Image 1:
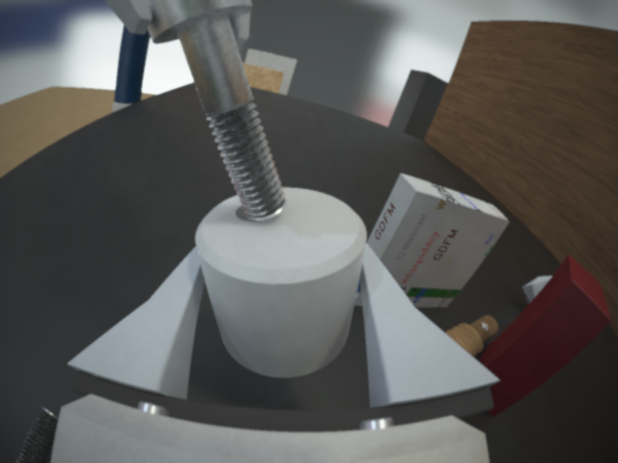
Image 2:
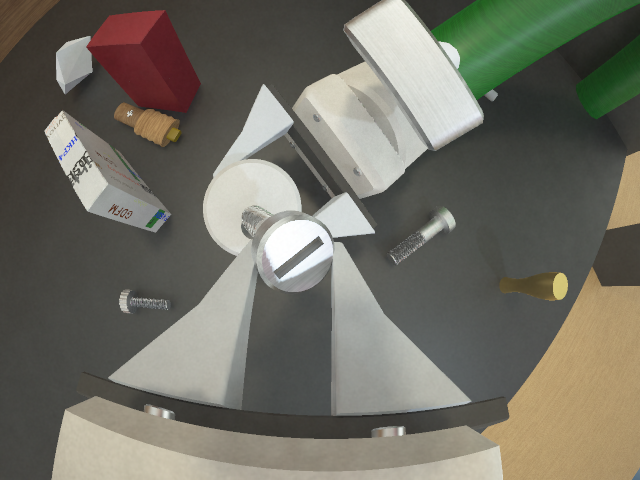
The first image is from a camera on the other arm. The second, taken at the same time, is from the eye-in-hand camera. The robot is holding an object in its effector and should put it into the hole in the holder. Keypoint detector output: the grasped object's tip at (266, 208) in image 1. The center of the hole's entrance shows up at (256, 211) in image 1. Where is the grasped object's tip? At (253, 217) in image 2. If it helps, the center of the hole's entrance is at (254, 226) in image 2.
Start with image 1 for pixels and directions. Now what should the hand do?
Tilt the object's rear end 15.6° right and 3.4° farther from the camera, pivoting on its tip. Move the object 2.8 mm left and 2.9 mm farther from the camera. Then slide it straight in.
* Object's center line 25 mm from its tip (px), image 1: (235, 122)
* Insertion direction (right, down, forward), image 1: [-0.03, 0.85, 0.52]
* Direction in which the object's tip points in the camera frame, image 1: [0.23, 0.77, 0.59]
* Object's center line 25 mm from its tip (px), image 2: (267, 230)
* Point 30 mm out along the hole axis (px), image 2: (251, 232)
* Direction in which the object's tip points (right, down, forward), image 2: [-0.41, -0.24, 0.88]
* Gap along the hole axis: 2.0 mm
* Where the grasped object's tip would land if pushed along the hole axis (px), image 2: (253, 217)
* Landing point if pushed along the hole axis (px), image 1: (266, 215)
